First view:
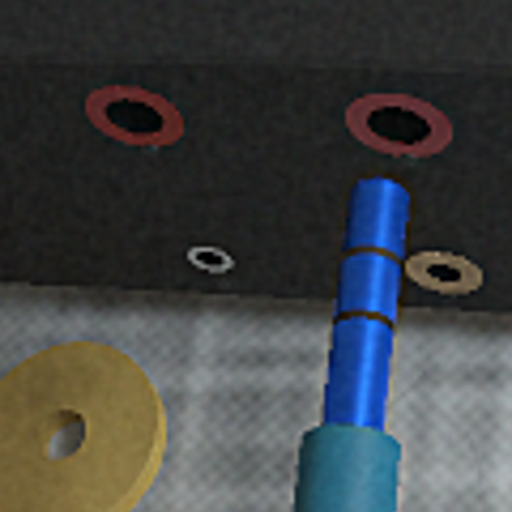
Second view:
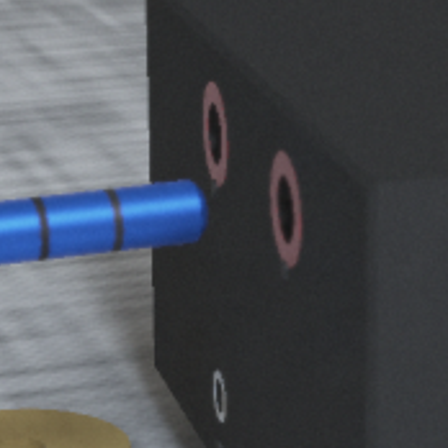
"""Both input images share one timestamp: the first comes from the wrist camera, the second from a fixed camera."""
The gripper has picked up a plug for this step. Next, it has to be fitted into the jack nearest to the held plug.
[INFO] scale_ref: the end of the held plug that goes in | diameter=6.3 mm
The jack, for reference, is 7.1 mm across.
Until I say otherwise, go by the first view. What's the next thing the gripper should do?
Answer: Swing the plug's back end 6° left, pivoting on its tip. Move the plug 1 mm away from the camera. Then guide it straight in.

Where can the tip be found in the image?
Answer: (380, 189)

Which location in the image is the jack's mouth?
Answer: (398, 125)

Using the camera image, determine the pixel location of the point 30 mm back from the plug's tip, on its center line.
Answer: (350, 445)

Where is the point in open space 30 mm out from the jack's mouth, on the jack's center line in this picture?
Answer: (339, 367)

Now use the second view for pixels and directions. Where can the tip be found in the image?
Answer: (200, 210)

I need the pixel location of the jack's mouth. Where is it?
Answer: (285, 209)

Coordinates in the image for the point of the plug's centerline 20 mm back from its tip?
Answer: (7, 232)

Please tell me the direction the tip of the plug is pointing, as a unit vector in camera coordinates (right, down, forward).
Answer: [0.93, -0.11, 0.34]

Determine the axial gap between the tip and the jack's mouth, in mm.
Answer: 9 mm

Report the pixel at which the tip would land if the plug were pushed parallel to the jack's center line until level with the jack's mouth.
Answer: (285, 203)

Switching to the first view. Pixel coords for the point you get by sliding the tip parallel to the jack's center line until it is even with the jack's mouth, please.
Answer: (397, 122)
